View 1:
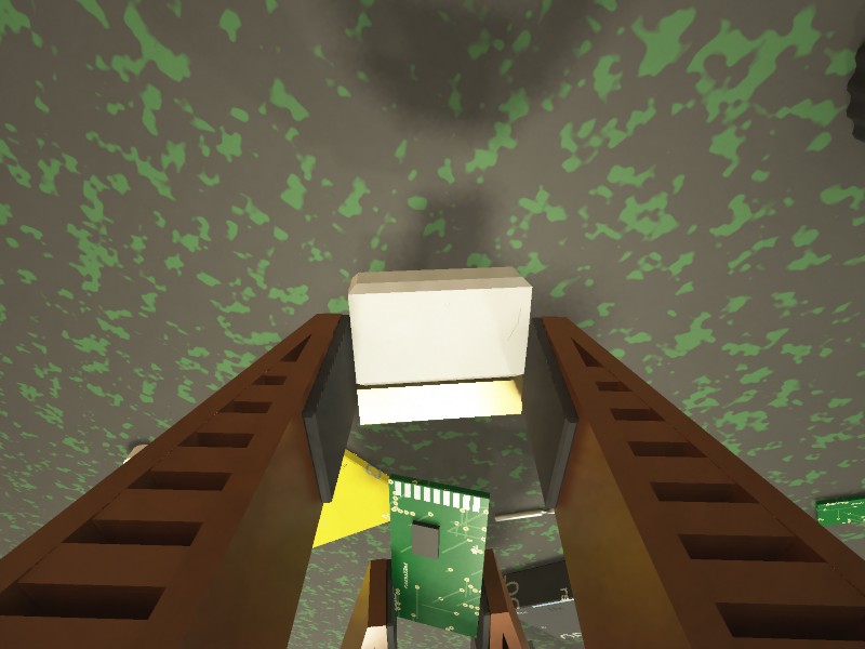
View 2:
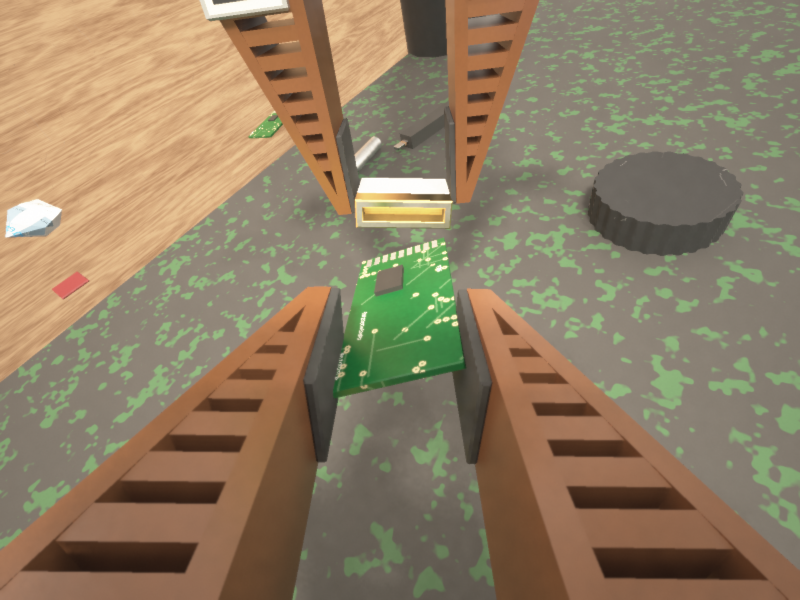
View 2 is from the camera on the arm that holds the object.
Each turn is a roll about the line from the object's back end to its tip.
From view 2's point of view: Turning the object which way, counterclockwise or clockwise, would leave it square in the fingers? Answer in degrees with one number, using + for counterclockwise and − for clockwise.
-20
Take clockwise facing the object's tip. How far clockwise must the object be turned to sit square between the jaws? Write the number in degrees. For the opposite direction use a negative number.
-20
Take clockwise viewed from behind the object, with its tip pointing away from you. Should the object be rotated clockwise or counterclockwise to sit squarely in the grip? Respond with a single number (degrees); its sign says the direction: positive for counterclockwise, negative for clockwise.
-20
